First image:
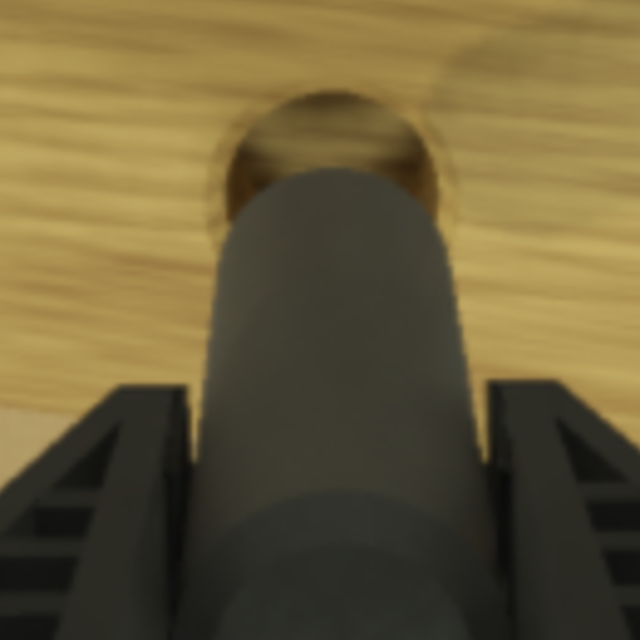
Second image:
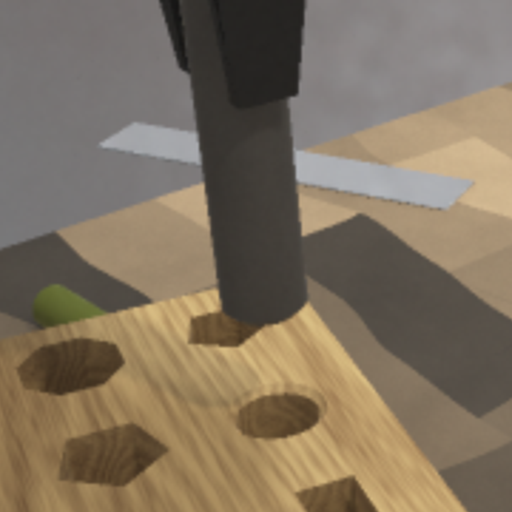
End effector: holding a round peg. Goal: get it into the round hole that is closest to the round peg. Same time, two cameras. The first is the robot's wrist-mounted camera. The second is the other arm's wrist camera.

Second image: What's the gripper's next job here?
It's lined up and straight, so push it straight in.
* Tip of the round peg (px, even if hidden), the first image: (334, 276)
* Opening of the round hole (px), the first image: (332, 201)
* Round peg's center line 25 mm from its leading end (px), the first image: (336, 374)
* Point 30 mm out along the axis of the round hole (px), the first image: (333, 301)
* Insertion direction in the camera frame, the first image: [0.02, -0.14, 0.99]
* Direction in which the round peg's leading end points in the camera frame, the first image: [0.02, -0.14, 0.99]
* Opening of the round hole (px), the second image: (277, 409)
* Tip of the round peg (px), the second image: (265, 309)
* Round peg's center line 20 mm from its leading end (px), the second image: (254, 216)
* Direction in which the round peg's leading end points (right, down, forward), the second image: [0.03, 0.86, 0.50]
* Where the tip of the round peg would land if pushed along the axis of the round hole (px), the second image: (276, 409)
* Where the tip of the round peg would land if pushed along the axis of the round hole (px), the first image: (332, 201)
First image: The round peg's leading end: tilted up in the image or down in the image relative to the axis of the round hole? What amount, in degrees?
0°
